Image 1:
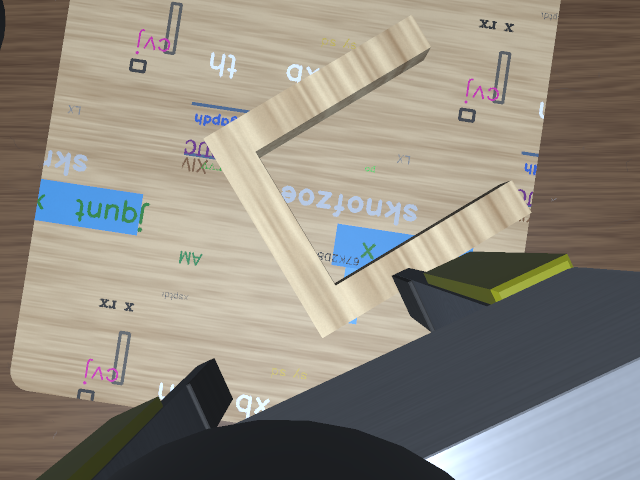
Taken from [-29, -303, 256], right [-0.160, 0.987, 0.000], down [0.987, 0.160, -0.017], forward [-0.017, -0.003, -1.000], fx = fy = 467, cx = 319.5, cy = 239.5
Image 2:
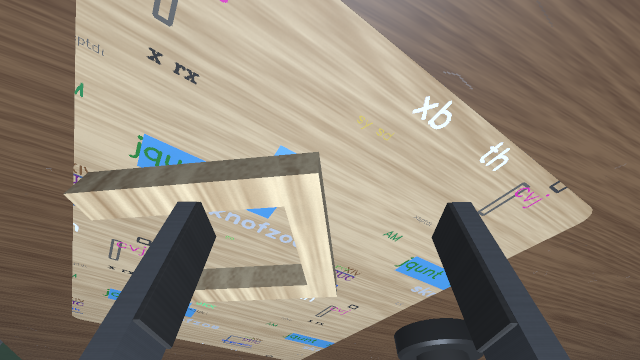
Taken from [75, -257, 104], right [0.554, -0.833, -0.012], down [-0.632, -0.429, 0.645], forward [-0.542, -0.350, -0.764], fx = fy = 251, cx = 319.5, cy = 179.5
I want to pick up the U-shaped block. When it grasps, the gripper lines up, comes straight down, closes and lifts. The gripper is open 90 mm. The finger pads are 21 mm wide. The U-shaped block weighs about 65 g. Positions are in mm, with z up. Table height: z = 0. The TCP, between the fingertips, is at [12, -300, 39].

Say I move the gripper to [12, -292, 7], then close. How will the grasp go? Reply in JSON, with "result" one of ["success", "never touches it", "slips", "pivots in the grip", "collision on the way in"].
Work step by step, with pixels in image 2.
Open fingertips: [215, 163] and [403, 163]
Their height above the table: 7 mm
Way in: a finger hits the U-shaped block at [210, 181].
Answer: {"result": "collision on the way in"}

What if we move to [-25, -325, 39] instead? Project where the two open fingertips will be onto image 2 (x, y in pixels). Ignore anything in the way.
[234, 278] and [410, 279]

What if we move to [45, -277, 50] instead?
[150, 152] and [500, 152]

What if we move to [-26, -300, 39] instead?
[184, 263] and [372, 265]
